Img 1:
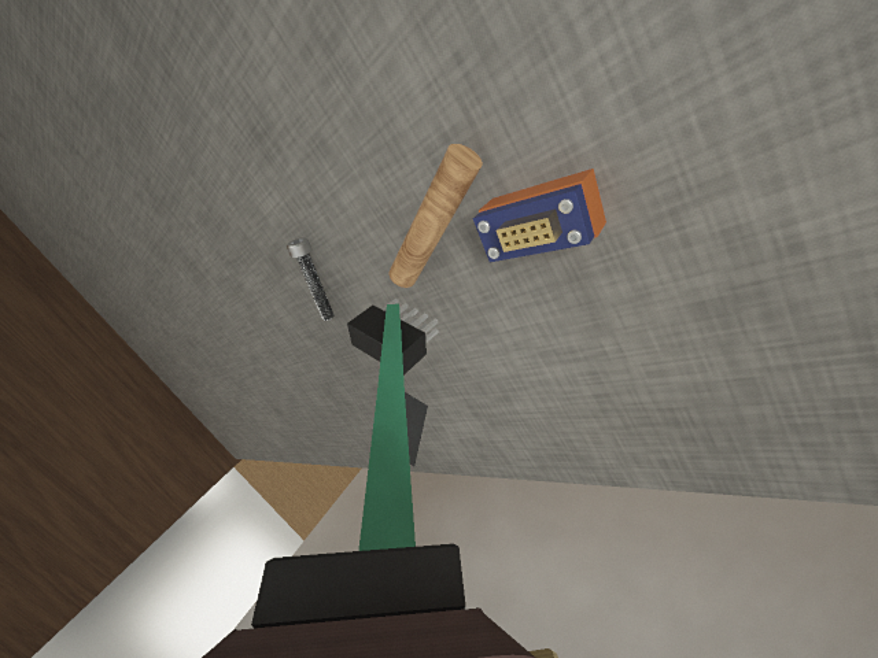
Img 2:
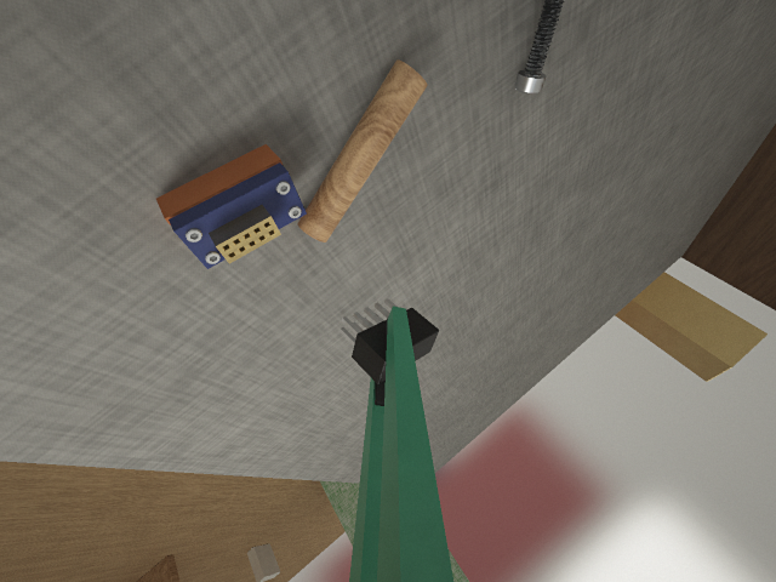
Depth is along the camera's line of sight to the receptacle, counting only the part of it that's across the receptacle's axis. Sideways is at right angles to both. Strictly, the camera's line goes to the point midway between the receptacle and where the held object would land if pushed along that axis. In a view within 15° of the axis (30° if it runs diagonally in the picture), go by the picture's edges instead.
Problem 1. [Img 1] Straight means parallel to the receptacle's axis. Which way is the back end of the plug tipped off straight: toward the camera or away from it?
The back end is tipped away from the camera.

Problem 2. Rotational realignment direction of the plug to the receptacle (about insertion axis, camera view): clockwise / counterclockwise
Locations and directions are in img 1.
counterclockwise

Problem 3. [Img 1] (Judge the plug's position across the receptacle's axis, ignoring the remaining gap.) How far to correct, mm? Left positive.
-10.4 mm

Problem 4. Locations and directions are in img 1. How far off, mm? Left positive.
10.4 mm

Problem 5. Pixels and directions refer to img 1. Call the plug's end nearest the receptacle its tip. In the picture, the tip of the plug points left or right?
right

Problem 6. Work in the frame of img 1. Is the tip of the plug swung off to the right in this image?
Yes.

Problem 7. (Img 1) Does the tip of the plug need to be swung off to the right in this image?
No.

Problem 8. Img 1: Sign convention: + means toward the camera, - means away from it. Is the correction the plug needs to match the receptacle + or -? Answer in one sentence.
The correction is +.

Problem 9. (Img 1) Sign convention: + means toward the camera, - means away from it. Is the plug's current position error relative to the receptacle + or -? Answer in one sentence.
The error is -.
